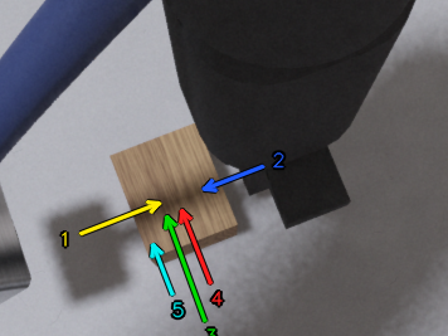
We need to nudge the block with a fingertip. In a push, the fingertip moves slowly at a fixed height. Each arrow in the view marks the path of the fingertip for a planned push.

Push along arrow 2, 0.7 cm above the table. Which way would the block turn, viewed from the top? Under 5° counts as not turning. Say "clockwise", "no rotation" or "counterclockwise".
no rotation
